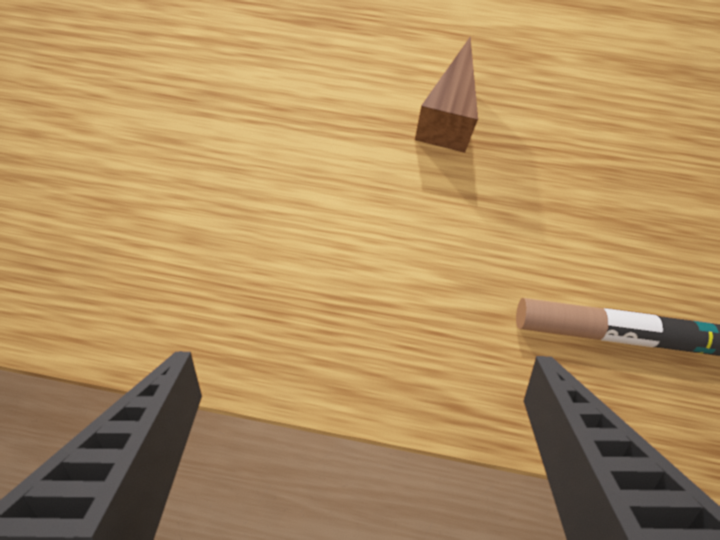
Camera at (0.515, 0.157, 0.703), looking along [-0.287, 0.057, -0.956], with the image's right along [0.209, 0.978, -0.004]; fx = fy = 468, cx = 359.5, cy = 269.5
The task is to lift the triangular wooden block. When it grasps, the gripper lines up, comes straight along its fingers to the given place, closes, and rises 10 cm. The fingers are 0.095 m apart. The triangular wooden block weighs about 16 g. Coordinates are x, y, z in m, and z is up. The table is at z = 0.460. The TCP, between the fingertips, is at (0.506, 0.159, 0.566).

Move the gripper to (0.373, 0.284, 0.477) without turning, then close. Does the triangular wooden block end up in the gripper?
No

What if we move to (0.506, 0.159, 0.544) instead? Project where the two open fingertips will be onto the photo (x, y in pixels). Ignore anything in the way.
(219, 380) and (506, 384)

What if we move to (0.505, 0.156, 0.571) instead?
(179, 371) and (522, 376)

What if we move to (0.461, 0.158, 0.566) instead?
(179, 234) and (482, 237)

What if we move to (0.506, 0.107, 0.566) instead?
(12, 414) and (350, 419)

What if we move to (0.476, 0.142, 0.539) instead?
(166, 307) and (431, 310)

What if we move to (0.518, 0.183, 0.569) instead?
(283, 401) and (629, 406)

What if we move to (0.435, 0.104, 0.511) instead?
(97, 250) and (315, 253)

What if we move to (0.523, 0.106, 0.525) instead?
(90, 464) and (359, 468)
